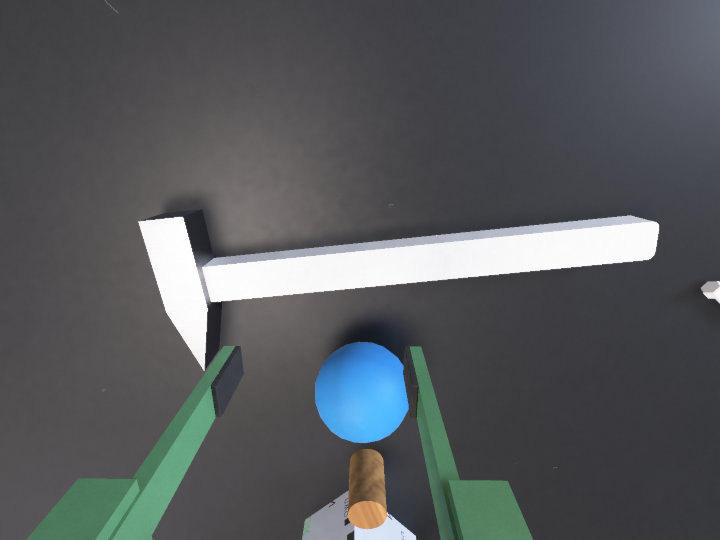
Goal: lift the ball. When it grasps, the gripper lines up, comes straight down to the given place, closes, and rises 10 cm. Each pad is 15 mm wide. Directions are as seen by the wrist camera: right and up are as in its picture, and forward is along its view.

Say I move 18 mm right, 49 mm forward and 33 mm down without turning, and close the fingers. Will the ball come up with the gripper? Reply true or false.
true

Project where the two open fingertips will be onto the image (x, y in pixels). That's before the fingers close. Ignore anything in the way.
(299, 395) and (424, 396)

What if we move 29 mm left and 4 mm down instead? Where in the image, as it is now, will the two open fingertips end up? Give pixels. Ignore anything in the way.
(179, 368) and (340, 368)

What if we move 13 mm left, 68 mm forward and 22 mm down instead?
(256, 367) and (371, 367)

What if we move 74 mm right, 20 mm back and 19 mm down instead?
(408, 420) and (592, 420)

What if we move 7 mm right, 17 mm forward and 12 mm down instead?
(267, 374) and (414, 375)

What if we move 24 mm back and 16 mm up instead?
(222, 334) and (410, 334)

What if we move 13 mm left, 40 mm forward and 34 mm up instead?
(241, 283) and (371, 283)

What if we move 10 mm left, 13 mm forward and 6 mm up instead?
(232, 341) and (380, 341)

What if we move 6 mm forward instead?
(246, 356) and (401, 356)
